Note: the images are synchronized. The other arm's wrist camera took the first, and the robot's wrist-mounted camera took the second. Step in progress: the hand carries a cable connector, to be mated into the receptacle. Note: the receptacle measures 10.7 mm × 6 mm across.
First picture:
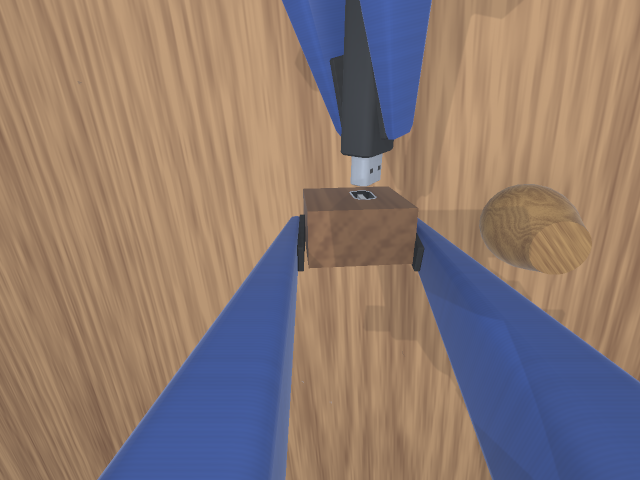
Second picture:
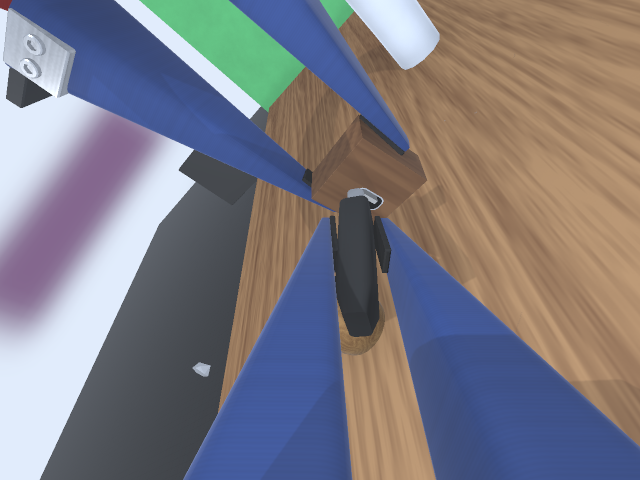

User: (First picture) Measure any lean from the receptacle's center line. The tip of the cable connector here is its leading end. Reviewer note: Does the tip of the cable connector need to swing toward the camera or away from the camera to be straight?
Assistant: The tip needs to swing 5.1° toward the camera.

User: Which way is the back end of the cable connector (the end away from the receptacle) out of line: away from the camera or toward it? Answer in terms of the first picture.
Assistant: Toward it

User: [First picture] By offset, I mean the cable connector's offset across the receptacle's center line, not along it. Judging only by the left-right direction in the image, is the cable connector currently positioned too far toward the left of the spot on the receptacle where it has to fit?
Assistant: No

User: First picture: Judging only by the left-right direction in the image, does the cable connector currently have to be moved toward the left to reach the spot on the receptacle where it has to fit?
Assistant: Yes

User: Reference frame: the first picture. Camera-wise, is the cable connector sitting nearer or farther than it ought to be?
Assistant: nearer

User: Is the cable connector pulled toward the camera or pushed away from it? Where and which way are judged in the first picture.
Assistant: pulled

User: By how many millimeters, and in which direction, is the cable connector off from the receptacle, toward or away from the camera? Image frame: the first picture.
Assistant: 6 mm toward the camera
